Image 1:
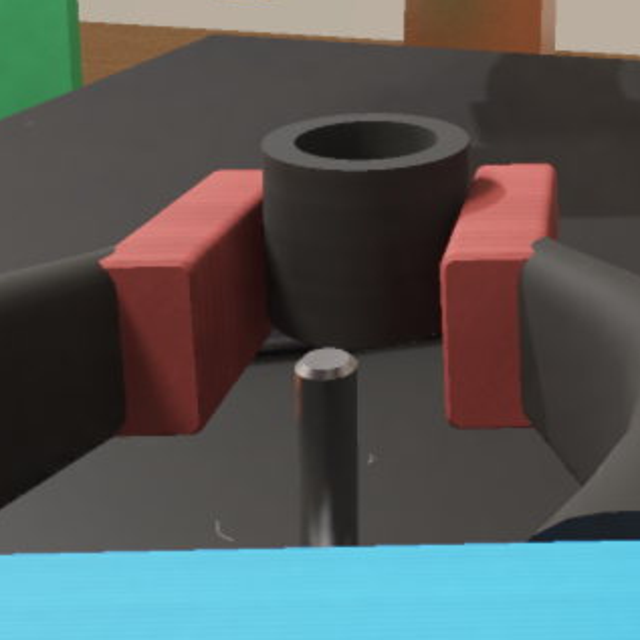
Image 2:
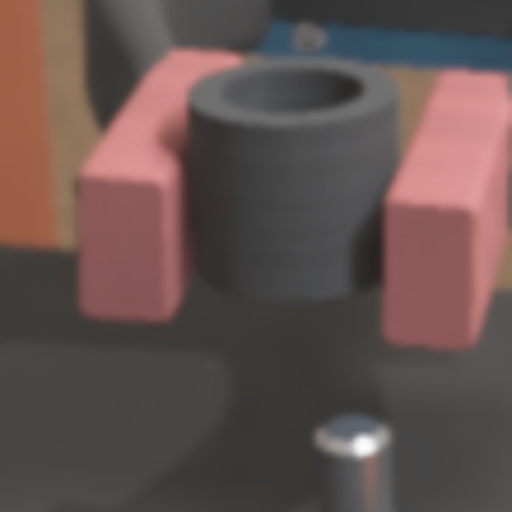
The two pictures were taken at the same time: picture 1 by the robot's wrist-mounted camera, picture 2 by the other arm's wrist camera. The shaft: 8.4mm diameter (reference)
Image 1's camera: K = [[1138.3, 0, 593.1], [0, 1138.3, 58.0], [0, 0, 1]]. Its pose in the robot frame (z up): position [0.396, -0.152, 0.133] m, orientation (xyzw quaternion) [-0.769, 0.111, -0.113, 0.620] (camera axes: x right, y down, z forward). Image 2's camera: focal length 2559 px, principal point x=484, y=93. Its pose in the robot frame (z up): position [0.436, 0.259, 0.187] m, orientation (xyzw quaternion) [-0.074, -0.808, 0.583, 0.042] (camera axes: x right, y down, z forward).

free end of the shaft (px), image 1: x=326, y=358
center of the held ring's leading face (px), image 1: x=369, y=305
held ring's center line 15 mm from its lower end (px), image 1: x=367, y=189
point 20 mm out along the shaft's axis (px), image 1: x=324, y=221
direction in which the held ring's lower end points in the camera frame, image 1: [-0.03, 0.98, 0.21]
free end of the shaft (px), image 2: x=352, y=428
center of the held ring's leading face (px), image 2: x=298, y=262
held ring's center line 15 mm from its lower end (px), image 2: x=294, y=141
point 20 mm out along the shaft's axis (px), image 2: x=346, y=265
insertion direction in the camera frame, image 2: [0.02, 0.95, 0.32]
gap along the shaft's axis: 14 mm
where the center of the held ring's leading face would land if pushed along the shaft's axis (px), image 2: x=303, y=374
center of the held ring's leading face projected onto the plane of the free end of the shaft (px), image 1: x=370, y=411
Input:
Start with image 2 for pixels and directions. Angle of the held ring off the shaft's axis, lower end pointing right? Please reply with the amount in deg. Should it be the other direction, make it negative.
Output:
-1
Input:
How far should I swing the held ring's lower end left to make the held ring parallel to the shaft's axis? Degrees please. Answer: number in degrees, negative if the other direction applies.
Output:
-1
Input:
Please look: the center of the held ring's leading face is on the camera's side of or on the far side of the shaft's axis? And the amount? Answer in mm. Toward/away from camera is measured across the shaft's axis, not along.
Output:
15 mm to the far side
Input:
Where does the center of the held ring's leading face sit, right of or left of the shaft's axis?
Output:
left
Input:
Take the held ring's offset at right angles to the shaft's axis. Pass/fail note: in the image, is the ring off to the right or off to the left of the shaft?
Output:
Off to the left
